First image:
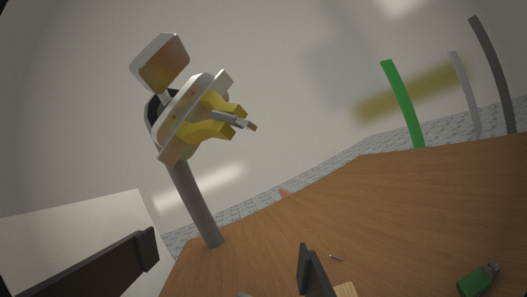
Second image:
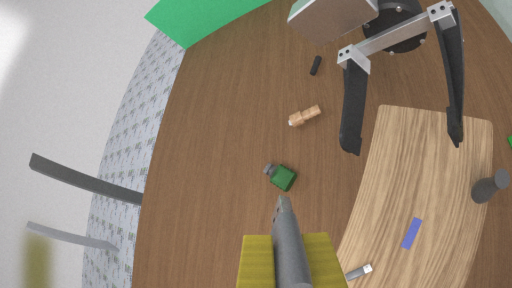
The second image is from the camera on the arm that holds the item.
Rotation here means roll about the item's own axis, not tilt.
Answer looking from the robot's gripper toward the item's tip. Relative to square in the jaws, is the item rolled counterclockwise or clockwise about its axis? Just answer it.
Clockwise
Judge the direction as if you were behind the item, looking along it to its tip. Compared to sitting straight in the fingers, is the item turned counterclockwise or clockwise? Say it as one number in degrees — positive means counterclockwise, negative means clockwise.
-14
